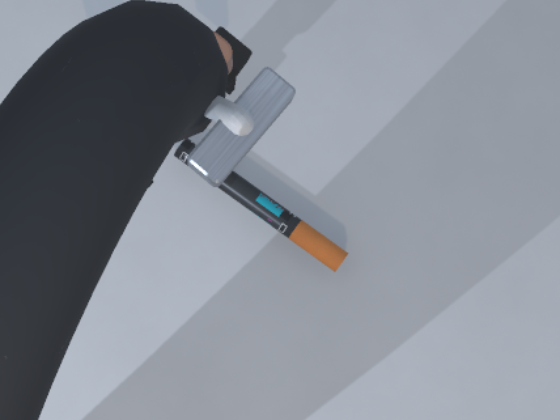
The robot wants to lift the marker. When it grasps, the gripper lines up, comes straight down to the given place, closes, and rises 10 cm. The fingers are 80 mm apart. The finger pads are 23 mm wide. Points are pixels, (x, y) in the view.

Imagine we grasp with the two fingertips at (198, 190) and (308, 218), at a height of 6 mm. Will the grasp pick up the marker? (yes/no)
no
